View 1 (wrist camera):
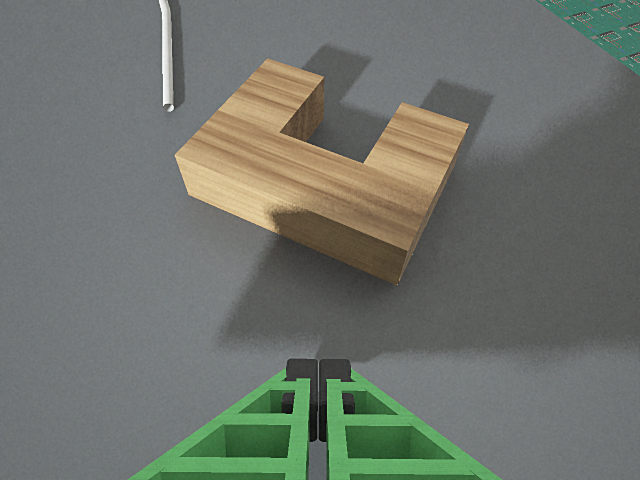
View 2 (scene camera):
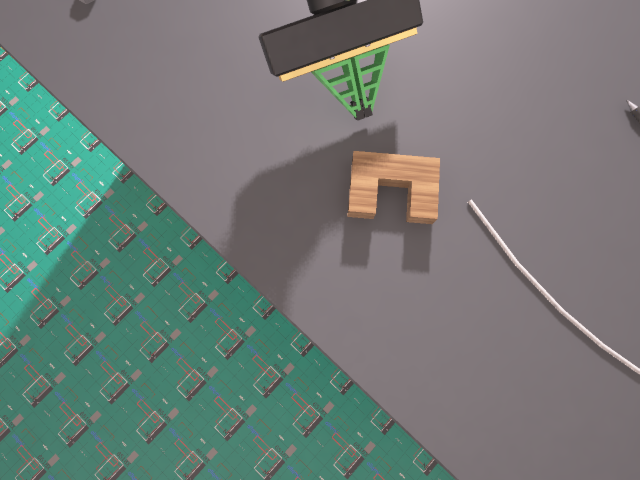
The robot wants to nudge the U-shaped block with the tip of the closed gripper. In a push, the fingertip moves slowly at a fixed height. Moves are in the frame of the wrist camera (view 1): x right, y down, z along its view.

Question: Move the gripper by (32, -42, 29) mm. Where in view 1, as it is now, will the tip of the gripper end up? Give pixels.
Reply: (418, 216)

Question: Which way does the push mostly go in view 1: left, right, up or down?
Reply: up

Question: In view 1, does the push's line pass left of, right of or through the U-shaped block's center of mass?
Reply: Right of it

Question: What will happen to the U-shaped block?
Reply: It slides, and turns counterclockwise by about 20° (seen from above).
